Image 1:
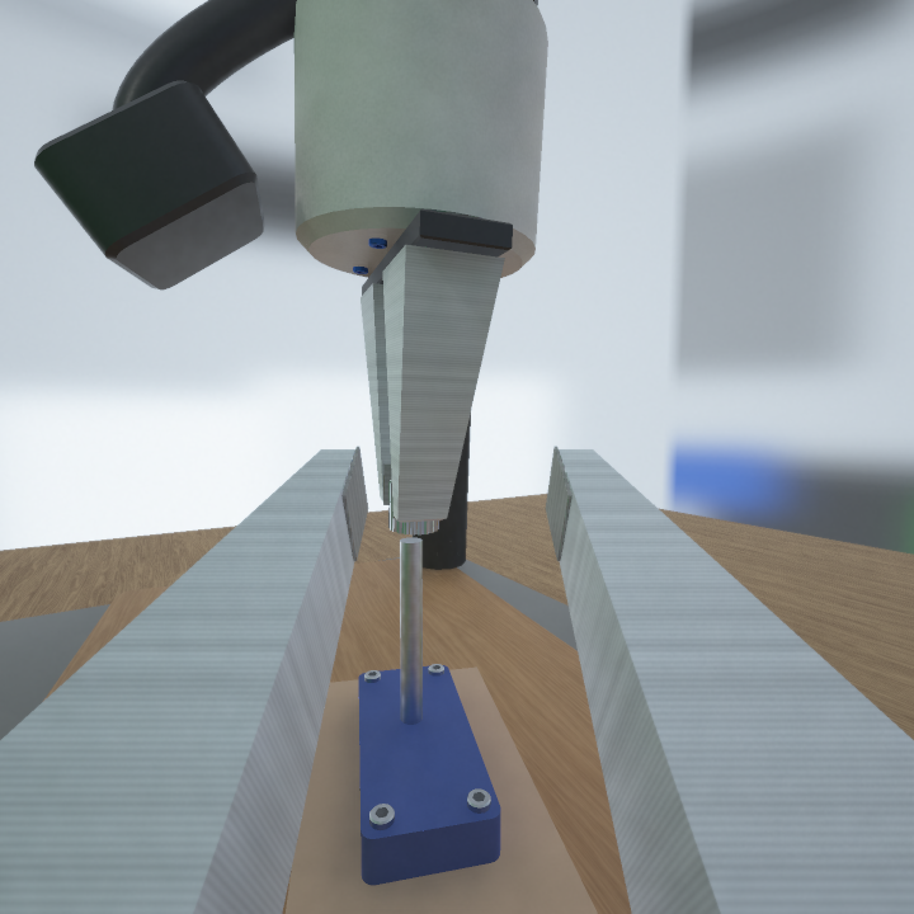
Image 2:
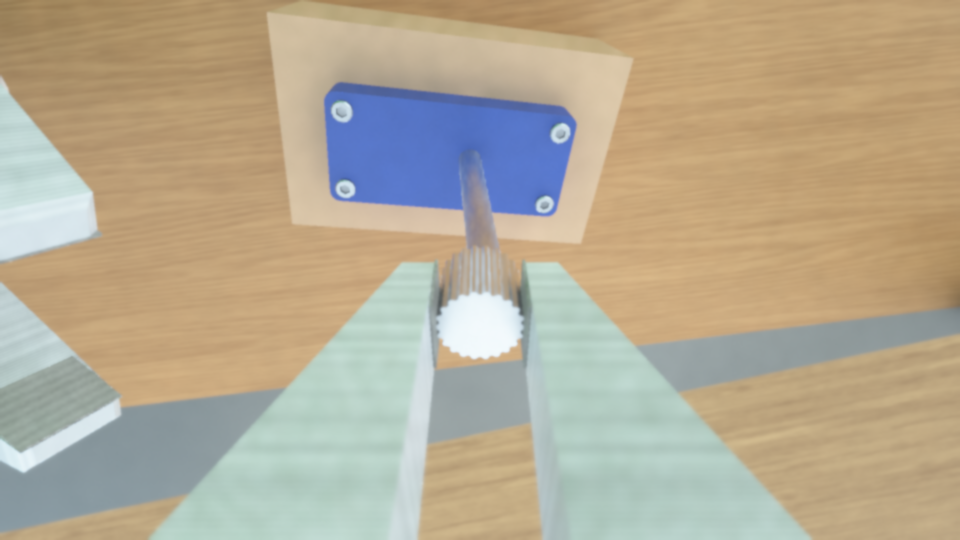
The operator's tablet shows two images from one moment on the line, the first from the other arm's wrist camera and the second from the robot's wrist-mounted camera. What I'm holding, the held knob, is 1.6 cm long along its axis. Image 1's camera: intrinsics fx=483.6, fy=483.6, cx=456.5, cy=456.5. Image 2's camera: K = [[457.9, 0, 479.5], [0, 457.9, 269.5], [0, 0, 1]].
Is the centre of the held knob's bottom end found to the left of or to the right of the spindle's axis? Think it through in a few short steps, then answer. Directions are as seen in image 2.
Leading end at (480, 278), spindle at (485, 263)
Gap along the axis ≈ 4.7 mm
Pushed straight on, it lands at (478, 266)
Its miss has a component of 7.1 px to the left
Scale that way ≈ 4.4 px/mm
Offset = 7.1 / 4.4 = 1.6 mm
=> left
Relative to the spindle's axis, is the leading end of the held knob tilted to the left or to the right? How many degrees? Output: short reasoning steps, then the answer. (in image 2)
Leading end at (480, 278)
10 mm back along its center line: (480, 307)
If it were straight, that would be at (483, 307)
The difference has a component of 3.7 px to the left
At about 4.97 px/mm, that's 3.7 / 4.97 = 0.7 mm
Its rear end leans asin(0.7 / 10) = 4° that way, so its leading end points to the right
=> right, 4°
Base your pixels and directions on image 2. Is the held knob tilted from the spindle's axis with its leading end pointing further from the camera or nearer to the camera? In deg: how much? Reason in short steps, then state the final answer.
If it were straight, the held knob would be seen about 36° from end-on
It's seen about 36° from end-on
Its rear end leans 36 - 36 = 0°
=> 0°
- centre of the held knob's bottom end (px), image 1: (413, 527)
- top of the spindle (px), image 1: (410, 540)
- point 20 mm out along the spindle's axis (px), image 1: (410, 482)
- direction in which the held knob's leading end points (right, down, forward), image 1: [-0.04, 0.99, 0.14]
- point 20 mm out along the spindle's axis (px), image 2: (494, 321)
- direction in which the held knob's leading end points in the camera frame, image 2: [0.00, -0.58, 0.82]
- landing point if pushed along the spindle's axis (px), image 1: (414, 541)
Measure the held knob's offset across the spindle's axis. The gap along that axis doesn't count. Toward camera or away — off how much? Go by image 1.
1.3 mm toward the camera.
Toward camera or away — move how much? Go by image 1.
1.3 mm away from the camera.
